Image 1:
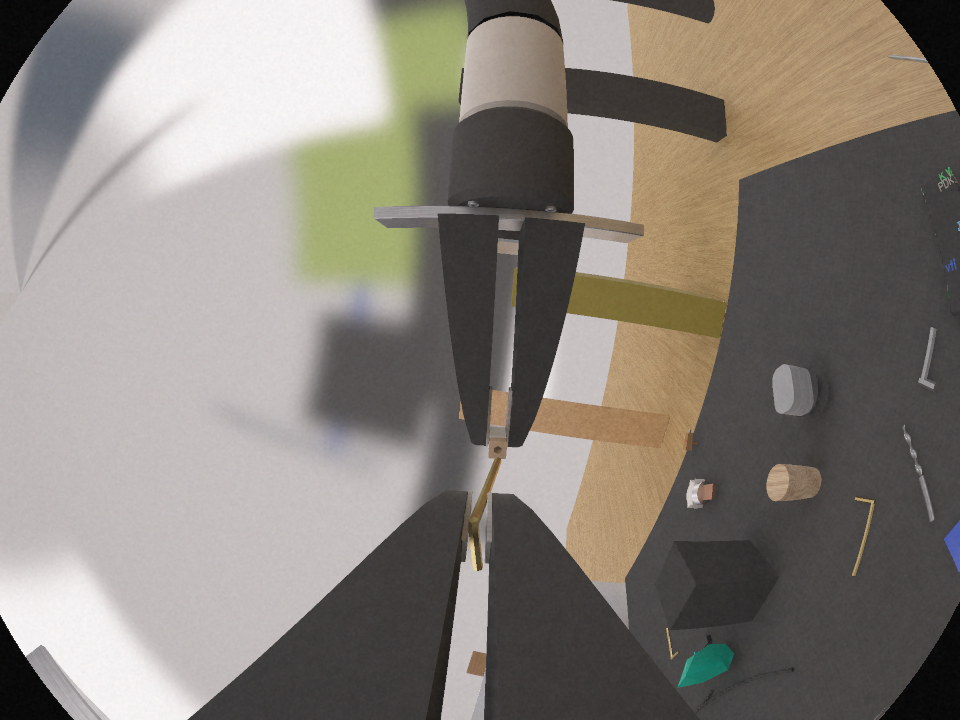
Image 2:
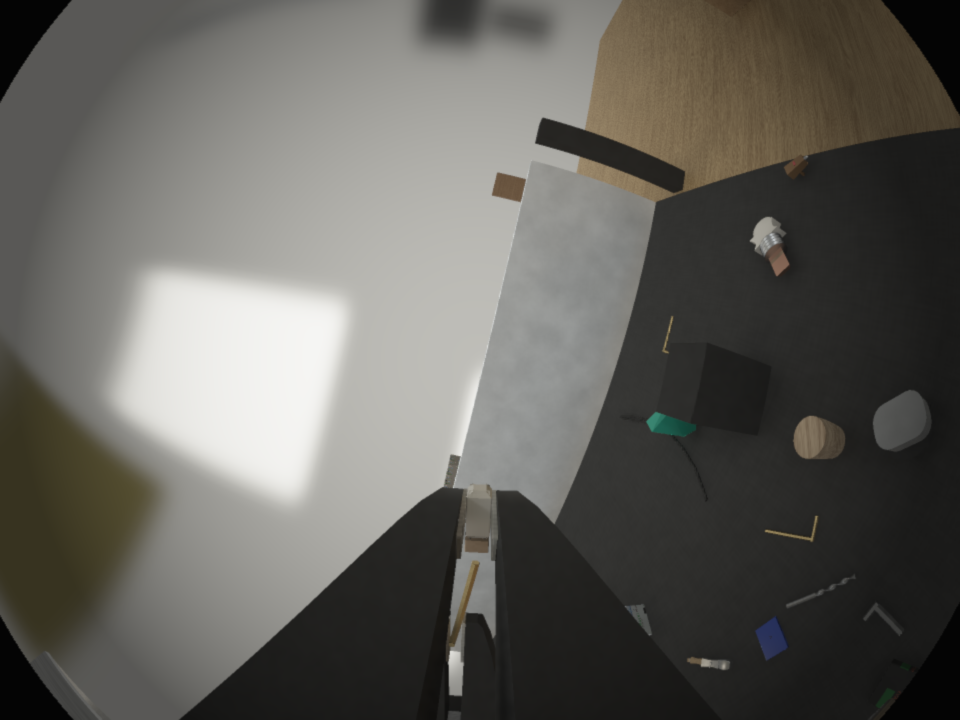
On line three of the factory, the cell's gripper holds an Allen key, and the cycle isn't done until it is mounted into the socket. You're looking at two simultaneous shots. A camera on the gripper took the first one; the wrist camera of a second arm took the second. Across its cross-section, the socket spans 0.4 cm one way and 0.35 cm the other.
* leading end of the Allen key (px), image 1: (498, 460)
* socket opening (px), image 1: (497, 450)
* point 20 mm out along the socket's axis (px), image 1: (498, 467)
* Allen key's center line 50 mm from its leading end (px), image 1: (474, 521)
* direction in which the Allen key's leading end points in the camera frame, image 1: [0.20, -0.10, 0.97]
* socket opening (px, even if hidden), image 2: (476, 545)
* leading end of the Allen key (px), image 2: (475, 562)
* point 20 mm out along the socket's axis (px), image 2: (474, 586)
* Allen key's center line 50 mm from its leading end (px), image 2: (452, 640)
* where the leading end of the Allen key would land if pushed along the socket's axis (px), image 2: (477, 543)
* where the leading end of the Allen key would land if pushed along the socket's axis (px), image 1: (497, 452)

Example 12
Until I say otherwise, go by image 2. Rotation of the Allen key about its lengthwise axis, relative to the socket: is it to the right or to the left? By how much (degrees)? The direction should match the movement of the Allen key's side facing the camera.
Can't tell exactly from this view: somewhere between 13 deg left and 22 deg right. A closer look or another angle would help.

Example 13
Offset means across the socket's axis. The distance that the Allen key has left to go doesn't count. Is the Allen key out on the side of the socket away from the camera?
Yes

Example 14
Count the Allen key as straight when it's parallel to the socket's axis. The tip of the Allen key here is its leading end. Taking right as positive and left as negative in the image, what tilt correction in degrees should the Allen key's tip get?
-9°

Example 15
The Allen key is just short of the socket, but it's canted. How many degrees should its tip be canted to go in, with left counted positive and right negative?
+9°
